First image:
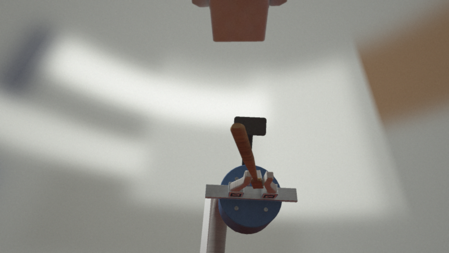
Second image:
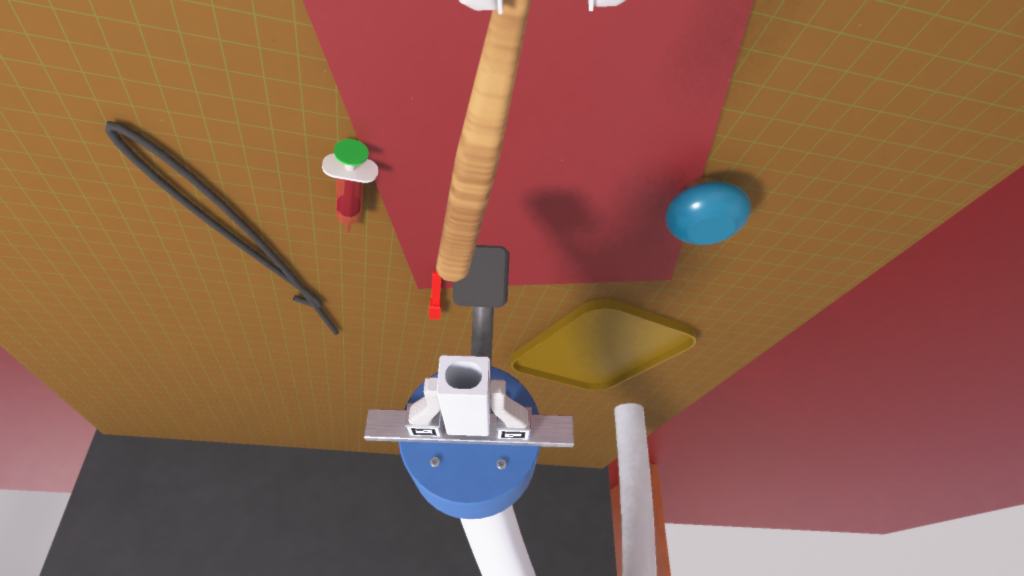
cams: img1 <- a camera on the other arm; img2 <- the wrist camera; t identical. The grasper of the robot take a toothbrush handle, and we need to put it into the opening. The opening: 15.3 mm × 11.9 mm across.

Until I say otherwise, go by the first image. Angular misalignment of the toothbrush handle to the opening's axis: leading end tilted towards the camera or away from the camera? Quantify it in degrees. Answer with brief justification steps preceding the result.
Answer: Leading end at [236, 125]
50 mm back along its center line: [247, 156]
If it were straight, that would be at [236, 157]
The difference has a component of 0.7 px away from the camera
At about 1.14 px/mm, that's 0.7 / 1.14 = 0.6 mm
Its back end leans asin(0.6 / 50) = 1° that way, so its leading end points towards the camera
Answer: 1 degree towards
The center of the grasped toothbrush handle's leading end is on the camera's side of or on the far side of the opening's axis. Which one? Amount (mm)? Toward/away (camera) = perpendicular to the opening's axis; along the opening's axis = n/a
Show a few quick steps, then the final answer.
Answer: The first image: leading end at [236, 125], opening at [238, 27]
The second image: leading end at [450, 275], opening at [463, 375]
Let g be the gap along the axis, d the offset away from the first image's camera, and s the offset to the right in the first image
s ≈ -1.0 mm
In the first image it looks 58.6 mm out along the axis: 0.78 g - 0.62 d = 58.6
In the second image it looks 30.8 mm out along the axis: 0.36 g - 0.91 d - 0.18 s = 30.8
Solving: g = 70.6 mm, d = -5.7 mm
Answer: 5.7 mm to the camera's side
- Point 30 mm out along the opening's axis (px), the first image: [238, 76]
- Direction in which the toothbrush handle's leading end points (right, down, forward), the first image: [-0.22, -0.49, -0.84]
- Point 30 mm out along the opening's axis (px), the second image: [459, 345]
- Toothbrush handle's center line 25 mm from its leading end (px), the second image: [461, 231]
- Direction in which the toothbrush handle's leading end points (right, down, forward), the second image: [-0.20, 0.47, 0.86]
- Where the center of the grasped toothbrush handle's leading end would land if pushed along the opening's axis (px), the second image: [462, 362]
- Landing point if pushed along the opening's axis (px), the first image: [236, 36]
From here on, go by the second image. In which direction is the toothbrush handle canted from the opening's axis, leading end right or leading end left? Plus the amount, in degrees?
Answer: 10 degrees left
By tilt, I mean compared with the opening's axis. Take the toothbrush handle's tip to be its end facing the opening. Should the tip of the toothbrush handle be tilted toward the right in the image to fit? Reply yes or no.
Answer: yes
